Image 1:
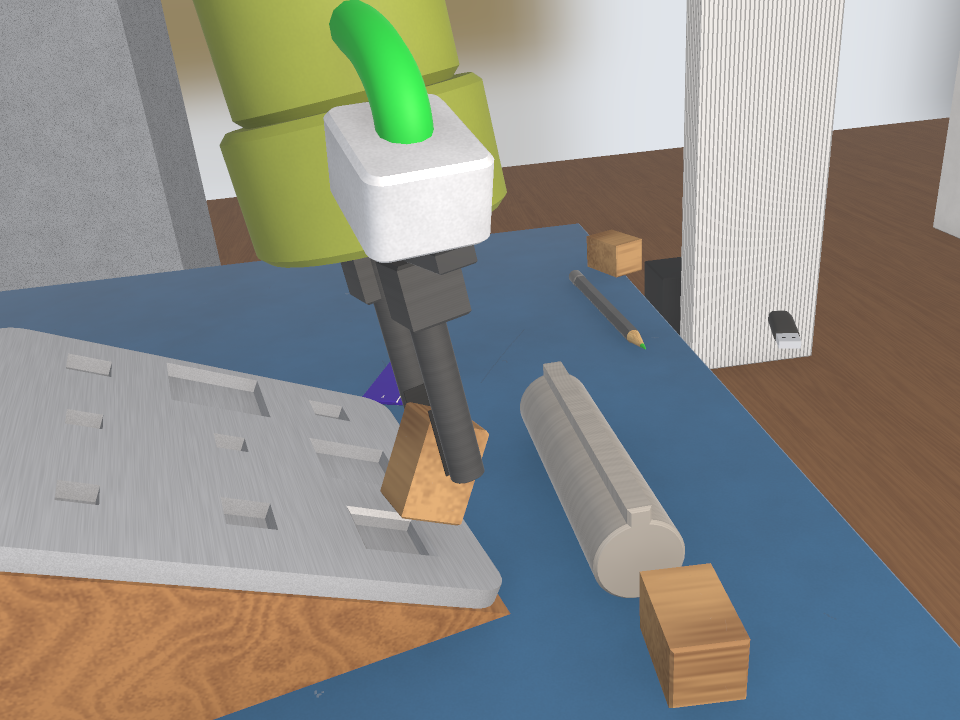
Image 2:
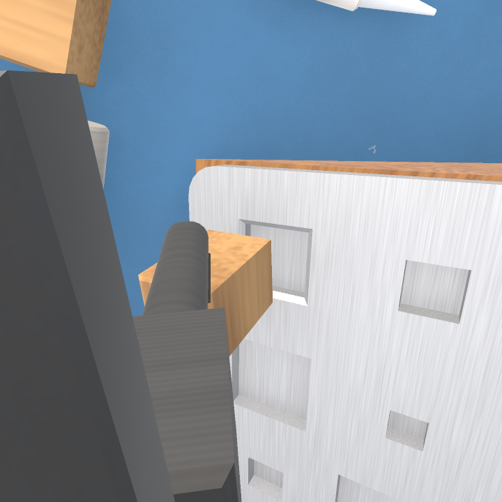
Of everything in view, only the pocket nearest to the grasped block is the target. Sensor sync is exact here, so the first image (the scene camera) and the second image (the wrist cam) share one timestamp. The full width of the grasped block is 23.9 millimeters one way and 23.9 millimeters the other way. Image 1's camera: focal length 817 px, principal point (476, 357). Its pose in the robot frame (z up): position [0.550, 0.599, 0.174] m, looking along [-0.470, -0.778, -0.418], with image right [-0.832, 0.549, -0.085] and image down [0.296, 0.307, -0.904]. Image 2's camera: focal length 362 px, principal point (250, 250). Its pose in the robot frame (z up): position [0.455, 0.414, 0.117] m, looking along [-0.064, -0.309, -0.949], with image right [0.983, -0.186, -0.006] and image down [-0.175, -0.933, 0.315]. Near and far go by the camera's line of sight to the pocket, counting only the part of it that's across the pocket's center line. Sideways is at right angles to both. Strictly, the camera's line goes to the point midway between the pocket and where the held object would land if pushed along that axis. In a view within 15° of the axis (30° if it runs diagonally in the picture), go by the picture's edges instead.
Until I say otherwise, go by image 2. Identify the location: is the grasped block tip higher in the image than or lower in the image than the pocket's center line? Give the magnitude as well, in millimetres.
5.2 mm higher

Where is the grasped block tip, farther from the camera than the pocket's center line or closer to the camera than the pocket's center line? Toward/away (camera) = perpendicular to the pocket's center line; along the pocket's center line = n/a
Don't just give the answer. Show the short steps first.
Image 2: leading end at (241, 264), pocket at (272, 261)
Image 1: leading end at (419, 509), pocket at (392, 530)
Let g be the gap along the axis, d the offset away from image 2's camera, and s the offset downward in image 2
s ≈ -5.2 mm
In image 2 it looks 9.2 mm out along the axis: 0.51 g + 0.86 d + 0.03 s = 9.2
In image 1 it looks 10.4 mm out along the axis: 0.89 g + 0.41 d + 0.17 s = 10.4
Solving: g = 10.5 mm, d = 4.6 mm
Answer: Farther

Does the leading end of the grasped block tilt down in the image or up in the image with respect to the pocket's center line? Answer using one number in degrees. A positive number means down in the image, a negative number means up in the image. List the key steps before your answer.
Leading end at (241, 264)
10 mm back along its center line: (227, 277)
If it were straight, that would be at (227, 274)
The difference has a component of 3.2 px down in the image
At about 3.05 px/mm, that's 3.2 / 3.05 = 1.0 mm
Its tail end leans asin(1.0 / 10) = 6° that way, so its leading end points up in the image
Answer: -6

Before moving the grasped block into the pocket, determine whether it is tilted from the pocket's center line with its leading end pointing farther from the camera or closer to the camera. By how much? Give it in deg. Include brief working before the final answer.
If it were straight, the grasped block would be seen about 35° from end-on
It's seen about 40° from end-on
Its tail end leans 40 - 35 = 5° farther from the camera, so its leading end points closer to the camera
Answer: 5° closer
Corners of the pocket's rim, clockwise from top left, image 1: (352, 509), (412, 516), (432, 553), (369, 546)
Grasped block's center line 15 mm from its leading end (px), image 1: (430, 471)
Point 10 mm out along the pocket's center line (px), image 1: (400, 507)
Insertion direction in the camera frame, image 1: [-0.35, 0.91, 0.23]
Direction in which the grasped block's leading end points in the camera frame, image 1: [-0.29, 0.95, 0.11]
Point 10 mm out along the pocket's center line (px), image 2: (260, 270)
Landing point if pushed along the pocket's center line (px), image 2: (255, 256)
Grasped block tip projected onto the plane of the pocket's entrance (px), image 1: (409, 534)

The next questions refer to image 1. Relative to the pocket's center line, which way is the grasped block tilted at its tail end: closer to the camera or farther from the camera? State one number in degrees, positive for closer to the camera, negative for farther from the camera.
-7

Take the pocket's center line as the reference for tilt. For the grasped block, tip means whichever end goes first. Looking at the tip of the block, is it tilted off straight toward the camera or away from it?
Toward
